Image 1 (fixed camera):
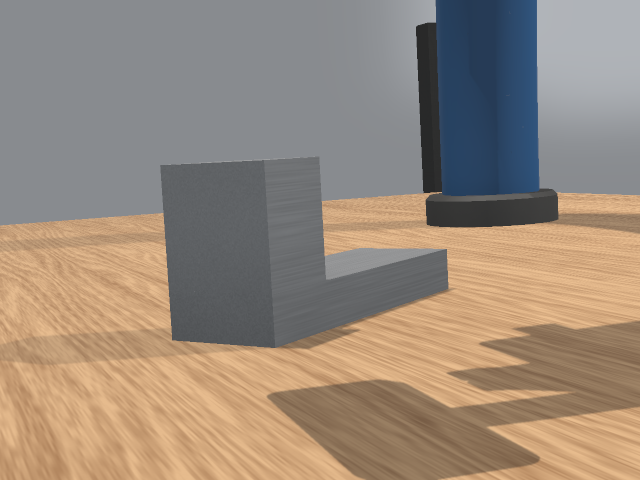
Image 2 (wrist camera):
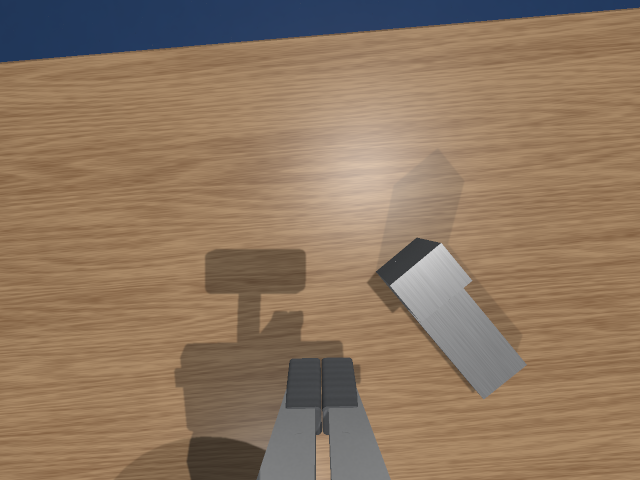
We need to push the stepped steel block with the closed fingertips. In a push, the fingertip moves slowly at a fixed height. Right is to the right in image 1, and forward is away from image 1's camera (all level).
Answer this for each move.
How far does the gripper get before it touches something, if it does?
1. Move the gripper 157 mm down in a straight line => About 151 mm
